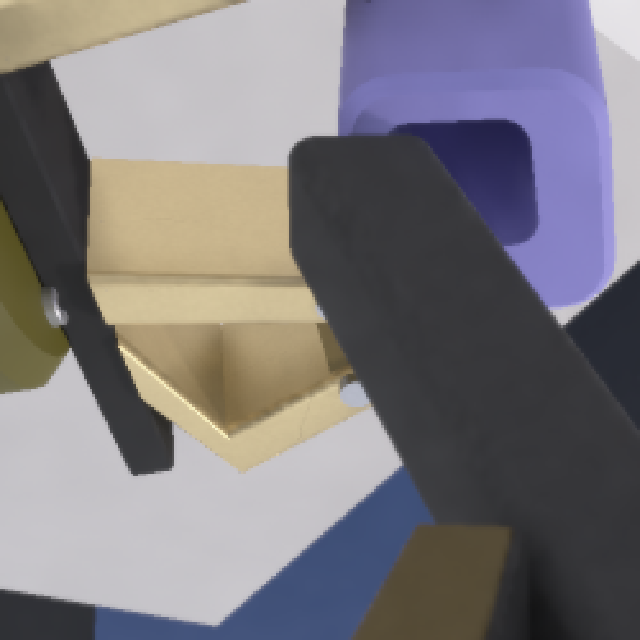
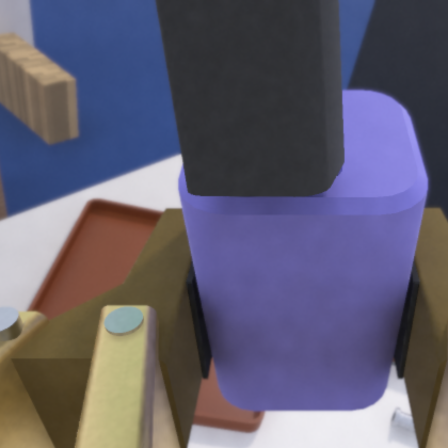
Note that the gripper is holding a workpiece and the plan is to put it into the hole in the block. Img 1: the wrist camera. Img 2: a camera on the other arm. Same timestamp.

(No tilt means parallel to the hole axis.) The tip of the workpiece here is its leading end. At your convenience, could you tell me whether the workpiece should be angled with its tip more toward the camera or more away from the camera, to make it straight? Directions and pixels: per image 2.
Away

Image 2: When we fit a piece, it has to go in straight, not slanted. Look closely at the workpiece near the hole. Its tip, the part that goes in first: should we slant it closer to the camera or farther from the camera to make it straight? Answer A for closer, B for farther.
B

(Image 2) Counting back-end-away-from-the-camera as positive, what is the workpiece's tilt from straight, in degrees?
19.4 degrees

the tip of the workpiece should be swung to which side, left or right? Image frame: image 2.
left

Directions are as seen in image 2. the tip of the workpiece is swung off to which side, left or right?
right

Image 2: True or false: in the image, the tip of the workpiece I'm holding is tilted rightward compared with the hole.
True

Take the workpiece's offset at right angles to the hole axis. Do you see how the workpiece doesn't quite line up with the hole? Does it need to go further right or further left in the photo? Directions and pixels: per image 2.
It needs to go further right.

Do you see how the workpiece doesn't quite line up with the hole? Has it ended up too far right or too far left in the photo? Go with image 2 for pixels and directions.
It's ended up too far left.

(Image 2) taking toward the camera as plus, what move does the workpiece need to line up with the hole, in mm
-10.7 mm

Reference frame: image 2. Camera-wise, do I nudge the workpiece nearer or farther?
farther

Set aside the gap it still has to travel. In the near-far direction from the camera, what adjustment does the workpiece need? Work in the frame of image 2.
Move it farther from the camera.
